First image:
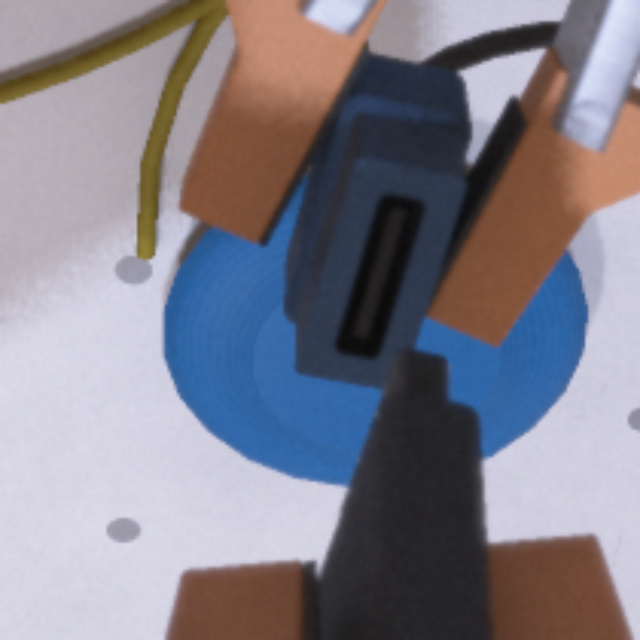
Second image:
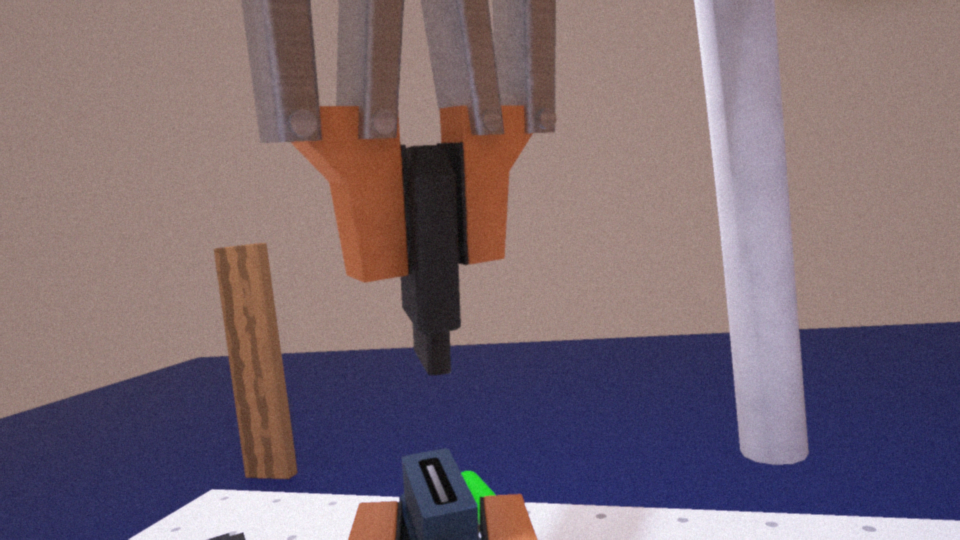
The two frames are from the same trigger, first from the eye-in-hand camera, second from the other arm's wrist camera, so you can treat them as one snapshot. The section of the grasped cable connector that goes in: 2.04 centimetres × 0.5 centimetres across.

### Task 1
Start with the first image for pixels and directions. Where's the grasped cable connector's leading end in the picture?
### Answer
(393, 437)
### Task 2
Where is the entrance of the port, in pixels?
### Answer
(379, 277)
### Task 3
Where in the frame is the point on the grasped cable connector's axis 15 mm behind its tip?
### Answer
(393, 553)
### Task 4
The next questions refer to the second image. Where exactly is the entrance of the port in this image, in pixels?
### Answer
(436, 479)
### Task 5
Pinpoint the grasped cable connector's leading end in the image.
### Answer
(431, 360)
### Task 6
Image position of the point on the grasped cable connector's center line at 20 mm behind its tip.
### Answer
(427, 272)
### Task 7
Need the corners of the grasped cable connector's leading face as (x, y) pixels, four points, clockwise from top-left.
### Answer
(413, 349), (433, 347), (452, 373), (428, 376)
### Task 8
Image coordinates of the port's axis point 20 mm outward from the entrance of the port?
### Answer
(432, 400)
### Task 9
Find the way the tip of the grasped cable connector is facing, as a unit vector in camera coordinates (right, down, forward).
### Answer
[0.03, 0.99, 0.16]
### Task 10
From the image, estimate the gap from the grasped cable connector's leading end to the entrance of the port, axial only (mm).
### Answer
30
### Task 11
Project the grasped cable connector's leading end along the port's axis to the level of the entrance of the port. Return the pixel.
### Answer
(438, 484)
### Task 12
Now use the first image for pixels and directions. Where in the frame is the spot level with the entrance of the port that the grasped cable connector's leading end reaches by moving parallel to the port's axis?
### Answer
(385, 262)
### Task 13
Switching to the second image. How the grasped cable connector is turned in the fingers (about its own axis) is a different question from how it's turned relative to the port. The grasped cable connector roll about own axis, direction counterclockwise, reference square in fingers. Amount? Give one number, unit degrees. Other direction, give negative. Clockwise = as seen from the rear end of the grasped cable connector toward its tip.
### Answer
-18.8
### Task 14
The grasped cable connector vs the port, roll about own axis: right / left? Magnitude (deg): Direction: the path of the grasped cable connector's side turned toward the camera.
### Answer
1.6 deg left
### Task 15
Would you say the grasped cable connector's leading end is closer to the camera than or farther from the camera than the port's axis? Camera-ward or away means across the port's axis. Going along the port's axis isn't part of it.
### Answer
Closer
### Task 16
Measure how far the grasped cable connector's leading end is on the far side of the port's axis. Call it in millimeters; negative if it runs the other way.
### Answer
-2
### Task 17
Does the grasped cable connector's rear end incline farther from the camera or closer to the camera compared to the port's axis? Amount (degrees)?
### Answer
2.9 deg farther
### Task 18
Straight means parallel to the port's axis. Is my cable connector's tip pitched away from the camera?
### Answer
No.
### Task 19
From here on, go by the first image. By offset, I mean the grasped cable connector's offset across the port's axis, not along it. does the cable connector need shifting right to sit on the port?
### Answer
no
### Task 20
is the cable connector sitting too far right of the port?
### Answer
yes
